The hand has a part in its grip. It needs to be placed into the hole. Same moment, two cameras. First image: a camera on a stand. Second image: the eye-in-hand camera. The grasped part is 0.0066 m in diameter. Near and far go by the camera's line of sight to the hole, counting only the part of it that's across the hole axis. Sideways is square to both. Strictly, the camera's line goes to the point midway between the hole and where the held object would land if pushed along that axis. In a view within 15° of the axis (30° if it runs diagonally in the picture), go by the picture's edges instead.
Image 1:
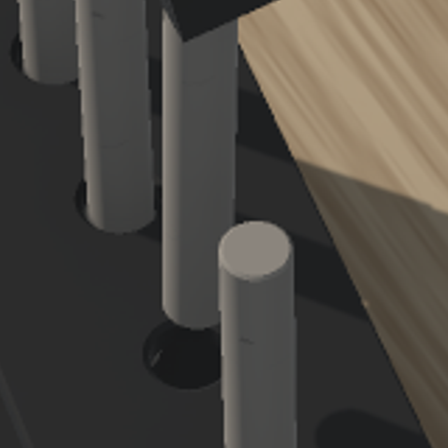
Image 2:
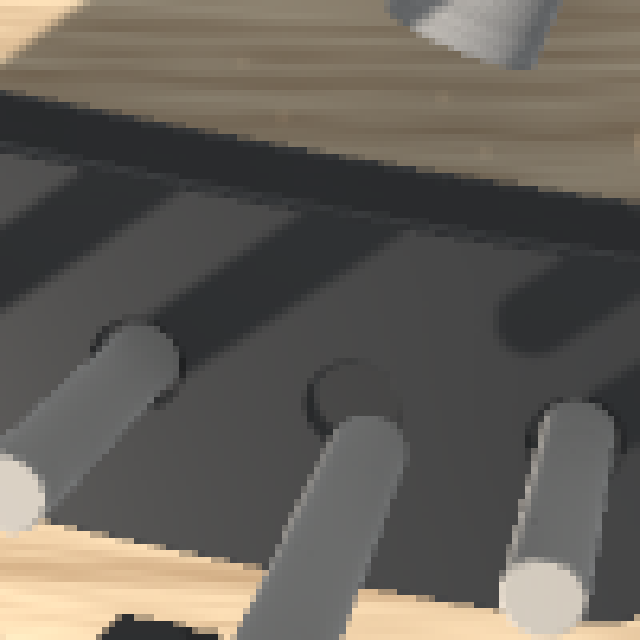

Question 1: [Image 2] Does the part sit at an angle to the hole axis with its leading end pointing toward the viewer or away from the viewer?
away
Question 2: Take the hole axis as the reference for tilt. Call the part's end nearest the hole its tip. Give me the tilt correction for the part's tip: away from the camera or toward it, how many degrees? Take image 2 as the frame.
Toward the camera, 2°
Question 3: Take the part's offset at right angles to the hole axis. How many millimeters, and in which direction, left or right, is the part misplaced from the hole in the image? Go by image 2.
3.0 mm, right
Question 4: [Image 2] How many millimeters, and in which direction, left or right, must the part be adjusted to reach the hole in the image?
3.0 mm, left
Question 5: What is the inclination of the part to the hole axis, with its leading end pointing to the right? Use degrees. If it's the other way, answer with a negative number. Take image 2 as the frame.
-1
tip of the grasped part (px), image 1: (197, 302)
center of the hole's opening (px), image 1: (189, 352)
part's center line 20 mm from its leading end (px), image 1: (198, 174)
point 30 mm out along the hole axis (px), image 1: (181, 158)
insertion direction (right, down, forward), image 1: [0.00, 0.67, 0.74]
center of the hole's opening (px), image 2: (353, 406)
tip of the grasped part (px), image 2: (368, 449)
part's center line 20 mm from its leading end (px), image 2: (339, 518)
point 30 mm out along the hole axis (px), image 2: (296, 506)
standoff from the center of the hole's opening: 12.0 mm
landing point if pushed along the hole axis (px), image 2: (387, 412)
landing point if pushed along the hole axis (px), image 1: (199, 377)
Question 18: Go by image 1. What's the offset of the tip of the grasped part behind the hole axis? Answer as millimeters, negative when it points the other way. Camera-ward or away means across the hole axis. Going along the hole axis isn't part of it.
-3.0
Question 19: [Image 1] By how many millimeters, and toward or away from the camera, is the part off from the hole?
3.0 mm toward the camera.
